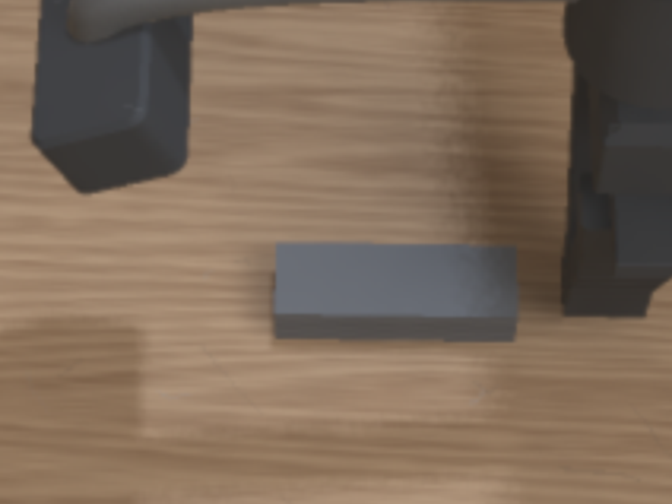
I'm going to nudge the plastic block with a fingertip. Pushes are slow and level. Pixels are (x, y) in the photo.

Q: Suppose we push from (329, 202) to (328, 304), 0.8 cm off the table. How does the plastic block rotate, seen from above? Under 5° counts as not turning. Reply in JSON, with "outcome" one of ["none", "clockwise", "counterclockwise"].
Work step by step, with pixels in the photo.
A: In the photo, it goes mostly down.
The center of mass is at (395, 292).
The push's line passes left of the center of mass.
Pushing down, left of the center of mass, turns it counterclockwise.
Answer: {"outcome": "counterclockwise"}
